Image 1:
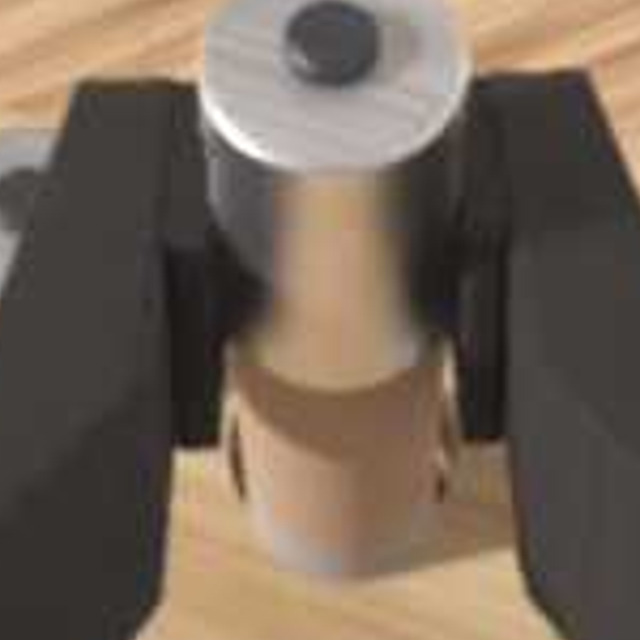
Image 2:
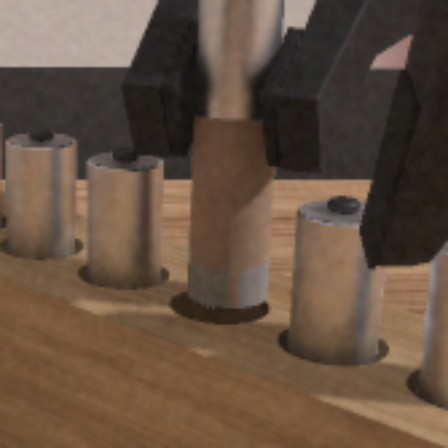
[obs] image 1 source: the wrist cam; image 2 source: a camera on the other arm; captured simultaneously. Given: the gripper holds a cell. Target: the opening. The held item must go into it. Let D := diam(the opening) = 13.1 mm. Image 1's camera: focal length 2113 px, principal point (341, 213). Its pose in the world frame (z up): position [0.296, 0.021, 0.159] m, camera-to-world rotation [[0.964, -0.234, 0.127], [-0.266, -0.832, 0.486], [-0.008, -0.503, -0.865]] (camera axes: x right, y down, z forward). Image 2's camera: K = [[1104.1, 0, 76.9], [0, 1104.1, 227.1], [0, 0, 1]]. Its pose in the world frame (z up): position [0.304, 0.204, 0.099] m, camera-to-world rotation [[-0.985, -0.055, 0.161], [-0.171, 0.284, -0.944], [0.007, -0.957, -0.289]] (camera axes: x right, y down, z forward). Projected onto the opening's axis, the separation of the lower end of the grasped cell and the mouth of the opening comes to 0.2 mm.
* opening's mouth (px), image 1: (341, 445)
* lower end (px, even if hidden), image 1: (341, 496)
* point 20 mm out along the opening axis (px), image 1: (338, 279)
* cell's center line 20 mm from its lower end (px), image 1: (338, 335)
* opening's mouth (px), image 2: (219, 305)
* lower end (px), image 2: (226, 297)
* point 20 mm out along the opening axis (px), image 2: (226, 156)
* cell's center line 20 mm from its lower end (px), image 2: (234, 149)
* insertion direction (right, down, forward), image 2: [-0.01, 0.96, 0.29]
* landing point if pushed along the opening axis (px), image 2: (226, 298)
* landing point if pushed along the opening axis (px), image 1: (341, 497)
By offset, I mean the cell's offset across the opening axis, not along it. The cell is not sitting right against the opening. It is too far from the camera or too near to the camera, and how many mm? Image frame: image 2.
Too far from the camera, by 3.0 mm.
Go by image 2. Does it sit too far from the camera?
Yes.
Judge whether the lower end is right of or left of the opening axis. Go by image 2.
right
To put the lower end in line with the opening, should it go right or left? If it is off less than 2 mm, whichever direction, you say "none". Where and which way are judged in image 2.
none
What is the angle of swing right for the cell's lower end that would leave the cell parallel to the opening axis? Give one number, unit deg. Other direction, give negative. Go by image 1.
0
